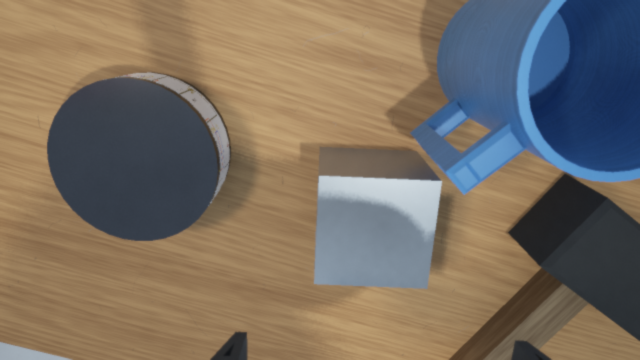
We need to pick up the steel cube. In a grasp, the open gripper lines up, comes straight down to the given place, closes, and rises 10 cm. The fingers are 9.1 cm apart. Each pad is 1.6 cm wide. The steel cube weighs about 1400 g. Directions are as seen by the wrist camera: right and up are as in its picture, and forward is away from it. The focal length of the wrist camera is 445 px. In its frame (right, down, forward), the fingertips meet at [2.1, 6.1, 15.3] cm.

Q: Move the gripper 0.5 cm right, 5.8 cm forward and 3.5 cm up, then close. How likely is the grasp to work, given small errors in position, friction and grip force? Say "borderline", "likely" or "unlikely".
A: borderline

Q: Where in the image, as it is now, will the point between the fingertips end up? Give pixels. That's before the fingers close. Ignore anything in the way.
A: [372, 234]

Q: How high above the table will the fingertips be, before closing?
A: 5.6 cm
